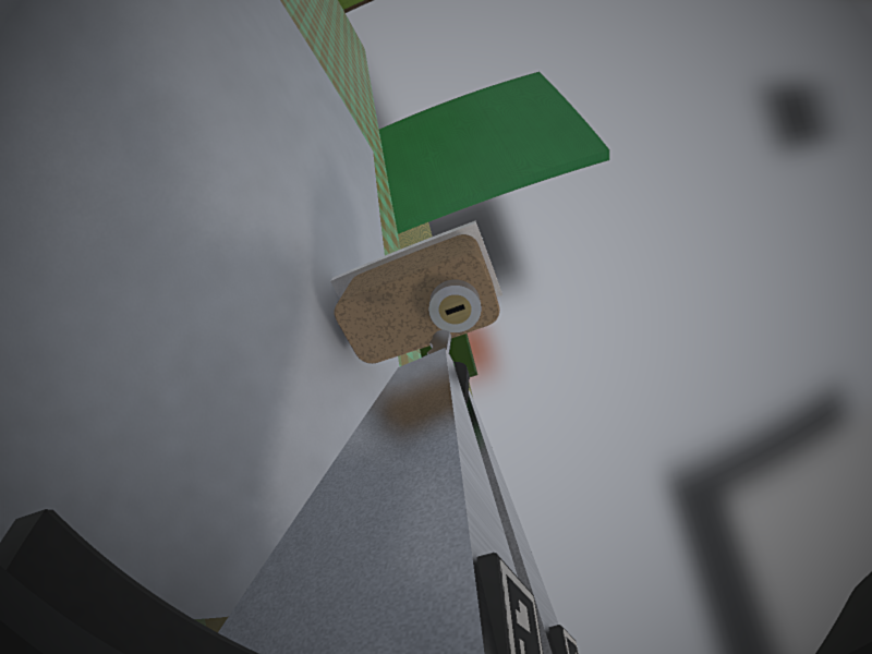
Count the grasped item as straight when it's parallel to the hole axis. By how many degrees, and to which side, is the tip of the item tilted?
4° to the right
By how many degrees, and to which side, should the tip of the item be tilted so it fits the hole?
4° to the left
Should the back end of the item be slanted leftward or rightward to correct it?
It should be slanted rightward.
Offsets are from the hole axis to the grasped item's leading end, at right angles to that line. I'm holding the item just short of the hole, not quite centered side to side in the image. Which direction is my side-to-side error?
Leftward.
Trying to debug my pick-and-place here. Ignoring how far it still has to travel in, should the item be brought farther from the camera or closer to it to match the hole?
Closer
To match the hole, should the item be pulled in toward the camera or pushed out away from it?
Pulled in
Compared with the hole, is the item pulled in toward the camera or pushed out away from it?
Pushed out
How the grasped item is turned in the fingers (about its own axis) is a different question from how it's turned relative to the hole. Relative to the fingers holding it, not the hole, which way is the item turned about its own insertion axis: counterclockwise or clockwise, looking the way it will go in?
Clockwise
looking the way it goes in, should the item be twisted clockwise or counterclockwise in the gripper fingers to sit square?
counterclockwise
